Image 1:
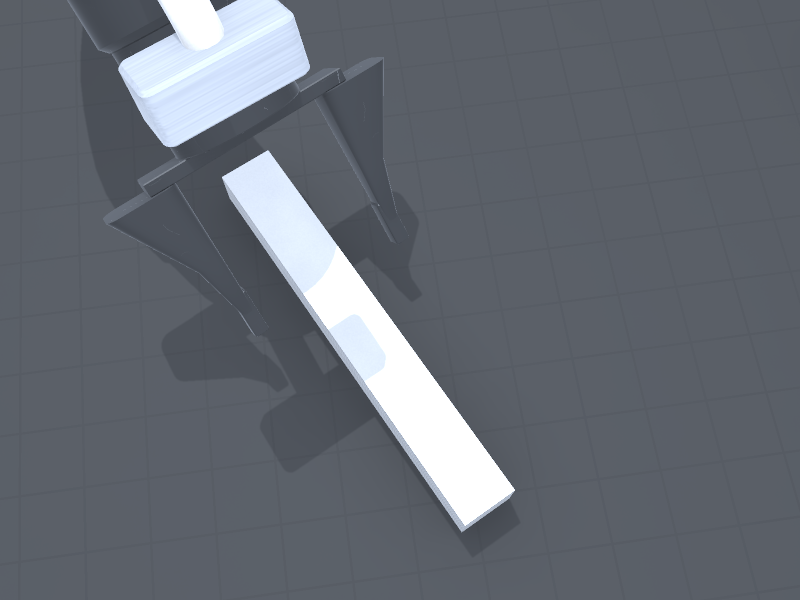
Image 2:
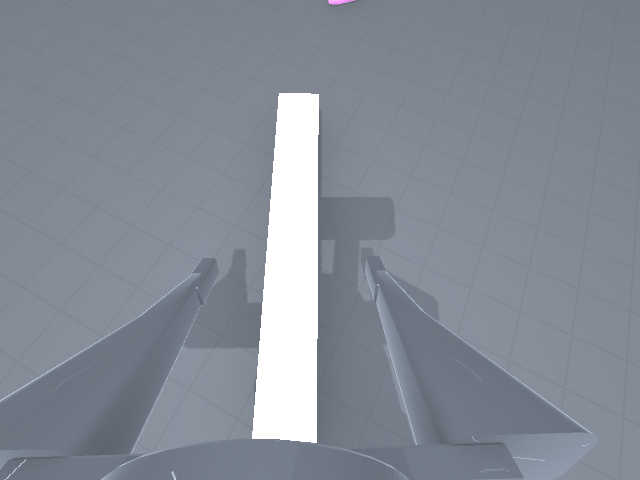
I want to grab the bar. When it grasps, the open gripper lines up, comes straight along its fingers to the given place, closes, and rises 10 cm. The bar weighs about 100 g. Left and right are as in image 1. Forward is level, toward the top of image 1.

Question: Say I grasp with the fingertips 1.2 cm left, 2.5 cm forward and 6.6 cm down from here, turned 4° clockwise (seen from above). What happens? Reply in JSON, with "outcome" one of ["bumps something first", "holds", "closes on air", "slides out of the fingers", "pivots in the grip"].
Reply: {"outcome": "bumps something first"}
